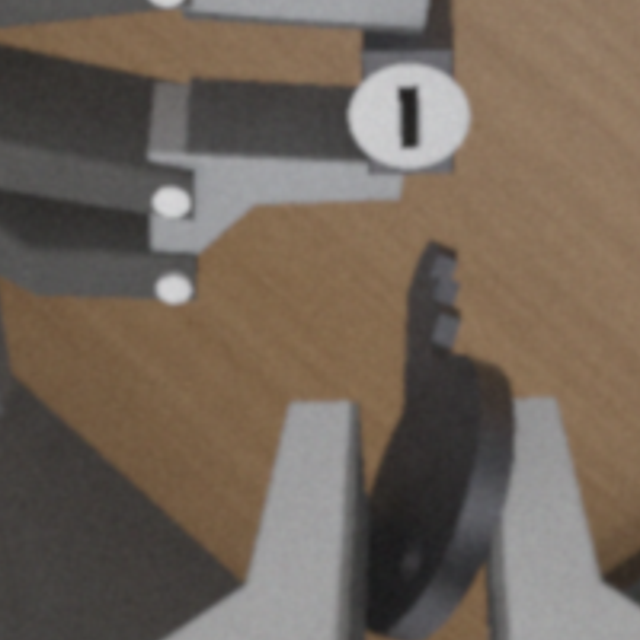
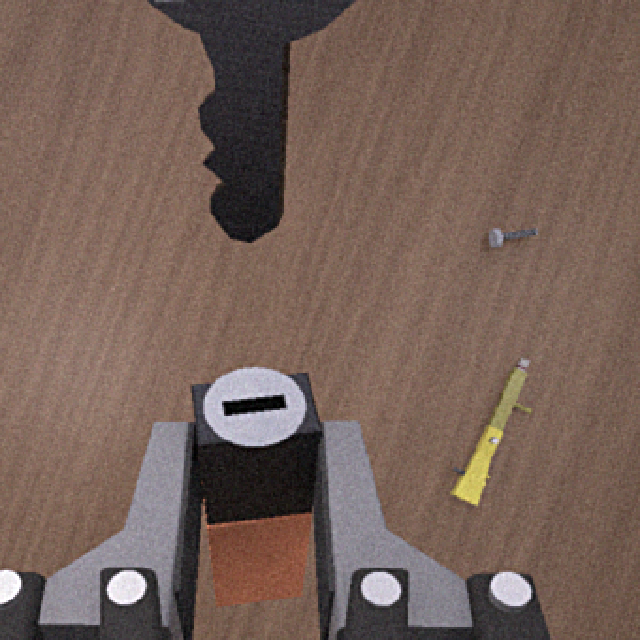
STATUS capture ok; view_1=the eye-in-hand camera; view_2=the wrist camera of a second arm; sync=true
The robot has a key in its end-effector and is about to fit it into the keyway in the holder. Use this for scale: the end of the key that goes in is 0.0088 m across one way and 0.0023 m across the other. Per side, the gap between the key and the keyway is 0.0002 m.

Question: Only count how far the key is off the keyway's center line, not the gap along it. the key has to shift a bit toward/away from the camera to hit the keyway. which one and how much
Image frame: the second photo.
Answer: toward, 2.9 mm

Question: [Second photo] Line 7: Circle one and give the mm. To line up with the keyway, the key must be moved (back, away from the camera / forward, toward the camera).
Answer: Forward, toward the camera, 2.9 mm

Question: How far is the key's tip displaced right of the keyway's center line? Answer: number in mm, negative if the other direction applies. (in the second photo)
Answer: -1.2

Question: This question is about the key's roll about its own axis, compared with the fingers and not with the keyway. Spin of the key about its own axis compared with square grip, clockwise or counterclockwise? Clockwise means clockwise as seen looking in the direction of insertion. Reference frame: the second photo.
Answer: clockwise

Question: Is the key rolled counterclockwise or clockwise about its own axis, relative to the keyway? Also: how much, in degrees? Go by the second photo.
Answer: clockwise, 27 degrees

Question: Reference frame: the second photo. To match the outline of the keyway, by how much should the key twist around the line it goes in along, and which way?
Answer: Anticlockwise, 27°.

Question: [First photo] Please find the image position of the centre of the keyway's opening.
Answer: (409, 117)

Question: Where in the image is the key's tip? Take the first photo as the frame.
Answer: (433, 251)

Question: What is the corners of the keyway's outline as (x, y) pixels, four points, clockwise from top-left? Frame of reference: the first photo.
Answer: (396, 85), (419, 84), (421, 148), (399, 149)

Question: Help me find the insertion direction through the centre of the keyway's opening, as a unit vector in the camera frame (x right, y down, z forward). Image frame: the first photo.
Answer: [0.03, -0.75, 0.67]

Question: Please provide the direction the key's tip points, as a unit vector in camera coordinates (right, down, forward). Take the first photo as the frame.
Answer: [0.04, -0.75, 0.66]

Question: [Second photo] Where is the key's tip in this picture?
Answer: (243, 234)

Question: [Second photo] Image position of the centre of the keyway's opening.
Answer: (254, 405)

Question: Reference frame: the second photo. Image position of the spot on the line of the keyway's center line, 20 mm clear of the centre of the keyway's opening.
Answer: (254, 300)

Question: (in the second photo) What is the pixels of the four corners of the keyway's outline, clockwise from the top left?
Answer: (222, 401), (284, 394), (287, 409), (224, 416)

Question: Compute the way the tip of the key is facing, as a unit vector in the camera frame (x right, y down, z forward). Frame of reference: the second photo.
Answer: [0.01, 0.58, 0.82]

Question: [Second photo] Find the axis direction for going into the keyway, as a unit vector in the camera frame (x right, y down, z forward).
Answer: [0.01, 0.58, 0.81]

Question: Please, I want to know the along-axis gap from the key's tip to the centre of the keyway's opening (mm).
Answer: 27.4 mm

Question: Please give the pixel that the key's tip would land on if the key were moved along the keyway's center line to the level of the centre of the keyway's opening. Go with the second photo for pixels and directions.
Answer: (246, 390)

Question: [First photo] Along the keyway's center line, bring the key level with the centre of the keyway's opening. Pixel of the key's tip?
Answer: (433, 111)
